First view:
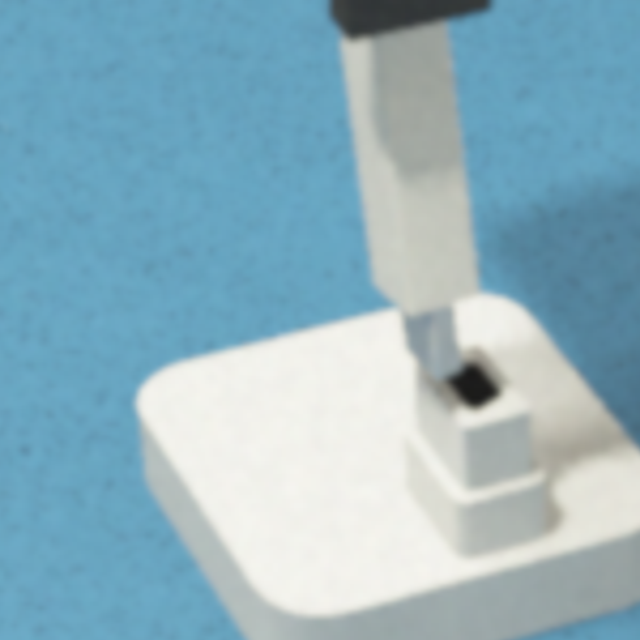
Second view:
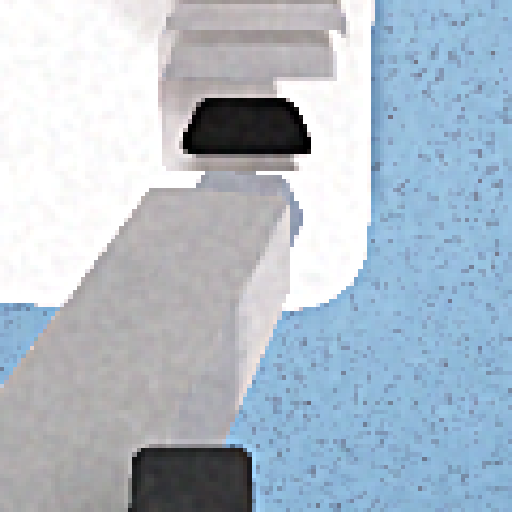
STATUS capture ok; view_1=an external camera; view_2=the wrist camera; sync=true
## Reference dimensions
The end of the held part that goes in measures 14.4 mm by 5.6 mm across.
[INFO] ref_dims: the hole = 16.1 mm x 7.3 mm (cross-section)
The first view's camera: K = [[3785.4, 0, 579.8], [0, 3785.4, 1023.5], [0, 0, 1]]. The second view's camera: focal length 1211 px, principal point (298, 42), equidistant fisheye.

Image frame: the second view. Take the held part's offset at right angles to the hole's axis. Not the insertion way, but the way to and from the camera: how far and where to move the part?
6 mm closer to the camera
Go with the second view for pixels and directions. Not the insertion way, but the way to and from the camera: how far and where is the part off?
6 mm too far from the camera
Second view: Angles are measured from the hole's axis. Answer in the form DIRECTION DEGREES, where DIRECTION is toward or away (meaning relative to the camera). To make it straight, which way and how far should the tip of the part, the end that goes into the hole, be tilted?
away 3
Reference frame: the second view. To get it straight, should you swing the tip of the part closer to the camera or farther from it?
farther
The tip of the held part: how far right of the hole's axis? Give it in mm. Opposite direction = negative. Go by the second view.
+1
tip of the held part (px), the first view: (436, 361)
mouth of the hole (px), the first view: (471, 383)
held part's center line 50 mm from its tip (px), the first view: (397, 59)
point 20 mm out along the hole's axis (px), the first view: (468, 276)
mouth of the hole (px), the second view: (247, 127)
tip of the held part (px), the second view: (246, 193)
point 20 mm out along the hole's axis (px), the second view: (236, 198)
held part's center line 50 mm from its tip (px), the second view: (98, 451)
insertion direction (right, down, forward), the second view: [0.01, -0.31, 0.95]
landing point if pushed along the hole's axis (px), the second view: (249, 172)
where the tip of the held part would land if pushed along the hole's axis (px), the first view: (437, 392)
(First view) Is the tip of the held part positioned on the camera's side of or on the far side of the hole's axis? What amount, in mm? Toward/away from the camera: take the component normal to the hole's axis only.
camera's side, 2 mm
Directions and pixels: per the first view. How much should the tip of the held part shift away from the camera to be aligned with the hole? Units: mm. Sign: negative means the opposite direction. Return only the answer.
+2
